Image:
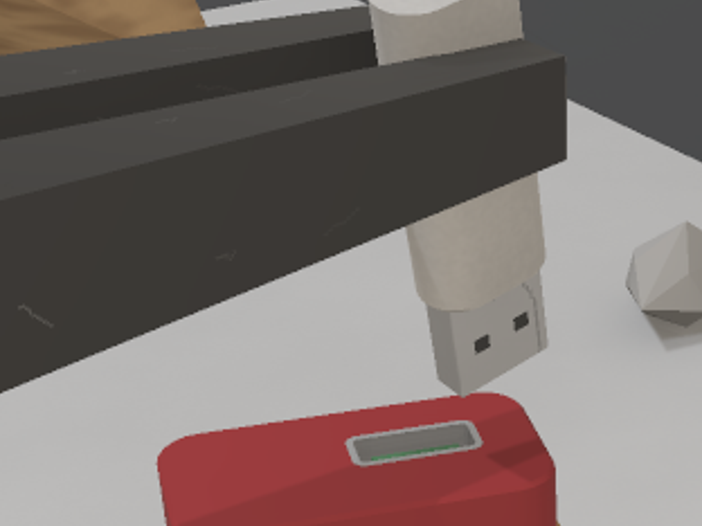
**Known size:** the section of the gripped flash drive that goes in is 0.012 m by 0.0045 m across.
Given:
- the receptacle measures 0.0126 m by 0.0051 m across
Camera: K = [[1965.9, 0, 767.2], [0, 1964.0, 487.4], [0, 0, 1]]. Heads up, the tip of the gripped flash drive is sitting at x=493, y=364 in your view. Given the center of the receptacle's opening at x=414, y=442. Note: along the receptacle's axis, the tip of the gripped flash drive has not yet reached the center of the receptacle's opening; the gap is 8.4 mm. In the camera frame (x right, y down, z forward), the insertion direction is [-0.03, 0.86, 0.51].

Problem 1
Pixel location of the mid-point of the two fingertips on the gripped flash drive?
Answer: x=504, y=73

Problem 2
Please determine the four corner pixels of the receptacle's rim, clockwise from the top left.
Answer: x=351, y=440, x=465, y=423, x=476, y=445, x=360, y=463

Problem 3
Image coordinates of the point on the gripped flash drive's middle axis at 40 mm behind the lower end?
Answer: x=450, y=39

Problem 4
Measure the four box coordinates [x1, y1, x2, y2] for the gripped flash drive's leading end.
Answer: [436, 329, 549, 399]

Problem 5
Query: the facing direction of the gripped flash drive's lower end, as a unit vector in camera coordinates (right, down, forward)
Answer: [0.01, 0.72, 0.69]

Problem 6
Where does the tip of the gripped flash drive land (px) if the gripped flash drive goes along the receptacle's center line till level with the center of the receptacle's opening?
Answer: x=497, y=431

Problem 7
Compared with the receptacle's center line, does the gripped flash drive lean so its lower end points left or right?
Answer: right

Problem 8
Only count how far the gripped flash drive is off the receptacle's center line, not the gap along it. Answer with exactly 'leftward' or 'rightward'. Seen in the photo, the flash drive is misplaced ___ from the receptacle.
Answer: rightward

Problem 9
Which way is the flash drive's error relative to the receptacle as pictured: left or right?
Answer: Right

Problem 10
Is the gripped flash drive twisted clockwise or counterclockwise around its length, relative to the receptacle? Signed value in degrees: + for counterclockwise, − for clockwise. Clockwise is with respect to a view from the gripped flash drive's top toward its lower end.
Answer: +24.0

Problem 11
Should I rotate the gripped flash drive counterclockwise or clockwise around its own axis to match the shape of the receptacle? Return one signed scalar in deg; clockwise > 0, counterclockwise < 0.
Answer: +24.0

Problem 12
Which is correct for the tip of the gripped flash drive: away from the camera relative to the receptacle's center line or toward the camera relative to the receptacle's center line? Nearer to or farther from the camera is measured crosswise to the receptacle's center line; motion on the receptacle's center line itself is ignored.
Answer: away

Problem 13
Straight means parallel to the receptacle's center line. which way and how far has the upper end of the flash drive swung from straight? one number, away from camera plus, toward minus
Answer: -12.6°
